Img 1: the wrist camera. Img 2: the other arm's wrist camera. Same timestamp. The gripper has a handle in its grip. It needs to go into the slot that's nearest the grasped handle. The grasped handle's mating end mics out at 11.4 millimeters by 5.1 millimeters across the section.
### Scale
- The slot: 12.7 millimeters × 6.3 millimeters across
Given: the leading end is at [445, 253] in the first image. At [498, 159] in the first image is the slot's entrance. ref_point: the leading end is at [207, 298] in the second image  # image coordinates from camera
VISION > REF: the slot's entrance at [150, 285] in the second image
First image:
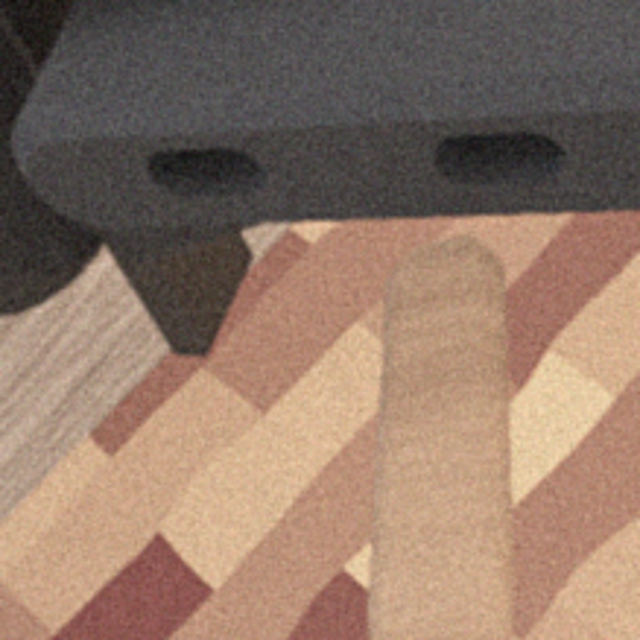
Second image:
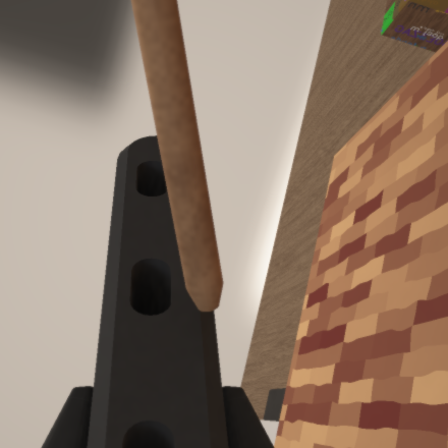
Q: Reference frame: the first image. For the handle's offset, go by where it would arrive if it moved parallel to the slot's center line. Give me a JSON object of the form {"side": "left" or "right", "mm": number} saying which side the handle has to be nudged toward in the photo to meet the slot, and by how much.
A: {"side": "right", "mm": 2.4}
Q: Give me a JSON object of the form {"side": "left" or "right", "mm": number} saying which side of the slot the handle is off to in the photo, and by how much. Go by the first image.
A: {"side": "left", "mm": 2.4}
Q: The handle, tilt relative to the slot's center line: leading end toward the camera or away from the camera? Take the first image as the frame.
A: Away
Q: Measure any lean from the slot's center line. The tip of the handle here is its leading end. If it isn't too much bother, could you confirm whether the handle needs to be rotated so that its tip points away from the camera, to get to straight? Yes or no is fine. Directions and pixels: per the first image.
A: No
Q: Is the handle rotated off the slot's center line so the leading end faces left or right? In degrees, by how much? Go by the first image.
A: Left, 9 deg
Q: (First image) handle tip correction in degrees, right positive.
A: 9
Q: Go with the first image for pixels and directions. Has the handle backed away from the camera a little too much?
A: Yes
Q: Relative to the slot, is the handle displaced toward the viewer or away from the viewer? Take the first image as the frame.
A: Away from the viewer
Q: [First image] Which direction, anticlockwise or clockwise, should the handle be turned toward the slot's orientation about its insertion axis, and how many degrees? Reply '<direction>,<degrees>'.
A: clockwise,2
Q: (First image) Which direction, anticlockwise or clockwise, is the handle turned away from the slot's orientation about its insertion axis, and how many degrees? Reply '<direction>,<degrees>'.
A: anticlockwise,2
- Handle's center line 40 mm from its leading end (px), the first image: [441, 550]
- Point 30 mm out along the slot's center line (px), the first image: [425, 423]
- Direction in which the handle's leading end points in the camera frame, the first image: [0.00, -0.69, 0.72]
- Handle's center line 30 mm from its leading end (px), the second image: [170, 90]
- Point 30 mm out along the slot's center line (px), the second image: [149, 111]
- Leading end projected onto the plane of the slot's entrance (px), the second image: [206, 317]
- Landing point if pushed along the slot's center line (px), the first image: [454, 223]
